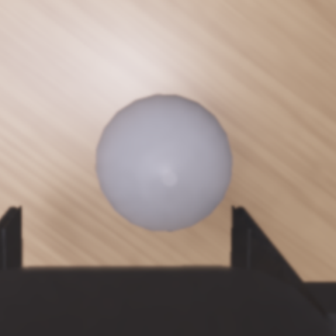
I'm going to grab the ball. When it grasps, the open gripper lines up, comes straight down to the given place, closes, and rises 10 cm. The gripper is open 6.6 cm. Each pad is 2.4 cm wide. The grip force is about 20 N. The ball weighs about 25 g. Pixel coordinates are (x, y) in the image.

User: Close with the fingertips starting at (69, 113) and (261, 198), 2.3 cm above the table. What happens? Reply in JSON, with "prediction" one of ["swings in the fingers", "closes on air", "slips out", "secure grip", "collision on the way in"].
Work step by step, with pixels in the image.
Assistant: Way in: clear.
The fingers overlap it by 2.0 cm from their tips.
Width at the pads: 4.2 cm
Once gripped, the pads press on it about 10° from head-on.
Weight: about 25 g
Center of mass: (163, 161), 0.2 cm horizontally from the middle of where it's gripped
The pads can hold that.
Answer: {"prediction": "secure grip"}
